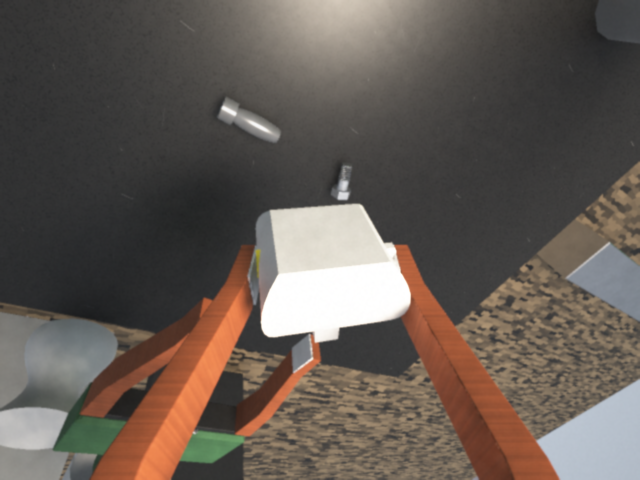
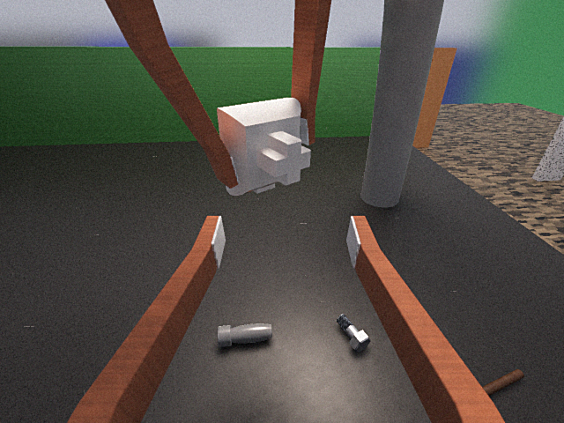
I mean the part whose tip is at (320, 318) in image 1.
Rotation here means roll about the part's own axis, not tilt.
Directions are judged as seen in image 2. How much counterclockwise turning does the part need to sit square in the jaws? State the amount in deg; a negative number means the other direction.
+12

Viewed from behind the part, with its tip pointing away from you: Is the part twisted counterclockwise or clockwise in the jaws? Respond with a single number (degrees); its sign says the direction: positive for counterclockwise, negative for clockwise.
+12

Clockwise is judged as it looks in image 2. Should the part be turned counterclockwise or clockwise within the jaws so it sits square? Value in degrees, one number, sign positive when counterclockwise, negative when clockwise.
+12
